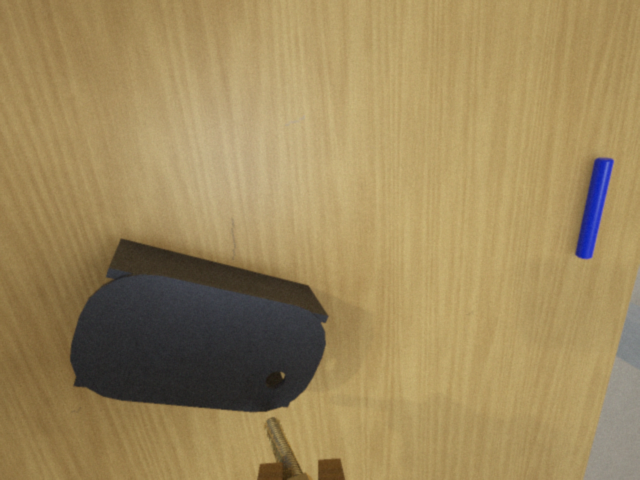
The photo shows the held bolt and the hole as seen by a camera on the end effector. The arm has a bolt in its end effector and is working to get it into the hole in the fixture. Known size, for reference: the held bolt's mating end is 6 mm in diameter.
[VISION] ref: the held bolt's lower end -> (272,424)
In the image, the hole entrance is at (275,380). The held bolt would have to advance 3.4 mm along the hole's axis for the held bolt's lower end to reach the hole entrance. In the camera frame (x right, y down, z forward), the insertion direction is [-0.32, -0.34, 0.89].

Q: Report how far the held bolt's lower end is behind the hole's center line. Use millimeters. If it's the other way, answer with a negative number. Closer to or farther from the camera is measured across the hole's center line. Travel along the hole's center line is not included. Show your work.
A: Tip at (272,424), hole at (275,380)
Gap along the axis ≈ 3.4 mm
Pushed straight in, it lands at (270,417)
Its miss has a component of 33.1 px away from the viewer
Scale that way ≈ 2.11 px/mm
Offset = 33.1 / 2.11 = 15.7 mm
Final answer: 15.7

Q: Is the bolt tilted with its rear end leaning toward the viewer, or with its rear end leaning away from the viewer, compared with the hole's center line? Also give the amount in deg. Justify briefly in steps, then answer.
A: If it were straight, the bolt would be seen about 47° from end-on
It's seen about 28° from end-on
Its rear end leans 47 - 28 = 19° toward the viewer, so its tip points away from the viewer
Final answer: toward, 19 degrees

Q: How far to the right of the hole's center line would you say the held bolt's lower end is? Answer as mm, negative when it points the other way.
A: -5.6
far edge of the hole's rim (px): (277,387)
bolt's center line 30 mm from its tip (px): (291,473)
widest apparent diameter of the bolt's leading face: 17 px
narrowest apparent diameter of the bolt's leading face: 15 px
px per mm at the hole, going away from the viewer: 2.2
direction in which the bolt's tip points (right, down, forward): [-0.31, -0.02, 0.95]
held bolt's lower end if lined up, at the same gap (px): (277,386)
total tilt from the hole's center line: 19 degrees
